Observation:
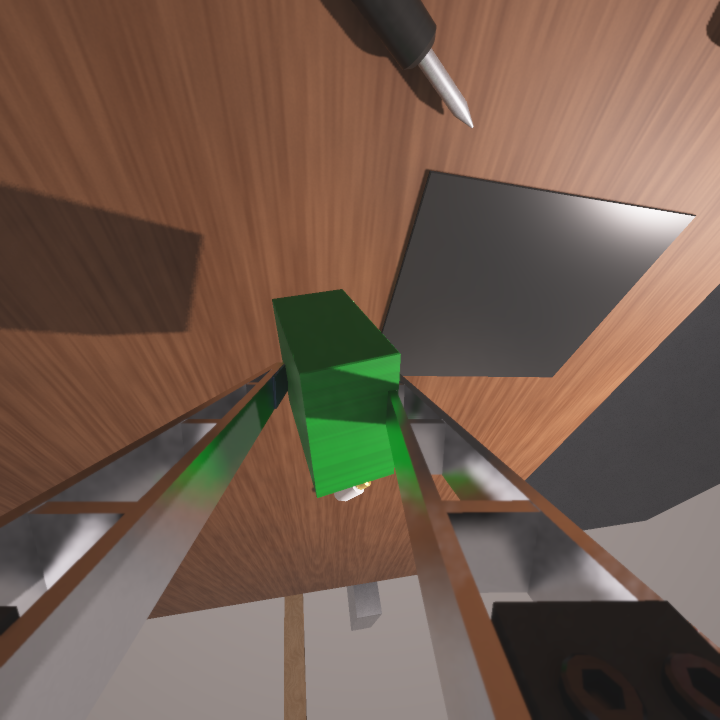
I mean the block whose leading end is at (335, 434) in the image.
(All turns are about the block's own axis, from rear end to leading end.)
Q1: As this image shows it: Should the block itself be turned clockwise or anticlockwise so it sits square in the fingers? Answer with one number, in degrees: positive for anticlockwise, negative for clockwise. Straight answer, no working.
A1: -19

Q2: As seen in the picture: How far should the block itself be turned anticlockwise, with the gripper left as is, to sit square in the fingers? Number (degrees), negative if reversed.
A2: -19

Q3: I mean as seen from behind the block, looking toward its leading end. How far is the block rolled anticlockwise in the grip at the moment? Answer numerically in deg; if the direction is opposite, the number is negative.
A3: 19
